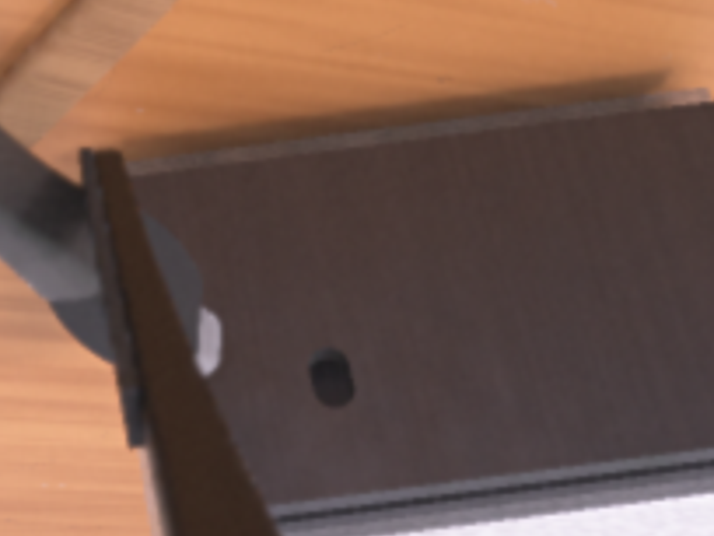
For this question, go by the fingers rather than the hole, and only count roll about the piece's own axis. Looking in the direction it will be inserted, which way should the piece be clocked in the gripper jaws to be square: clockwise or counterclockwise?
Counterclockwise

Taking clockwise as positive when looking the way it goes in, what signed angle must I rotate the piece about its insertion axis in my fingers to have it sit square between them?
-14°

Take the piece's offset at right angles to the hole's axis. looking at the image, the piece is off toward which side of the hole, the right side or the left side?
the left side

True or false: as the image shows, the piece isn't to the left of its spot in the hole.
False

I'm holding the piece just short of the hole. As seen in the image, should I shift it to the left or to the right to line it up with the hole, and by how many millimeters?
To the right, 14.9 mm

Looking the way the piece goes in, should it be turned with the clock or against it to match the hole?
Against it

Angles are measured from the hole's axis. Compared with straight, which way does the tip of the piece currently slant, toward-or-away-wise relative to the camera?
Away from the camera

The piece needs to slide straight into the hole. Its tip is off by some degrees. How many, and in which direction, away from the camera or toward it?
10 degrees, away from the camera.

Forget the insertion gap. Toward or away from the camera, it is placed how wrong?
Too much toward the camera

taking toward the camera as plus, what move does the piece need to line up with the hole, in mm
-3.7 mm

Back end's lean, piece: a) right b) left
b

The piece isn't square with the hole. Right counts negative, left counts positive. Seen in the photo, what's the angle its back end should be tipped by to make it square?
-24°
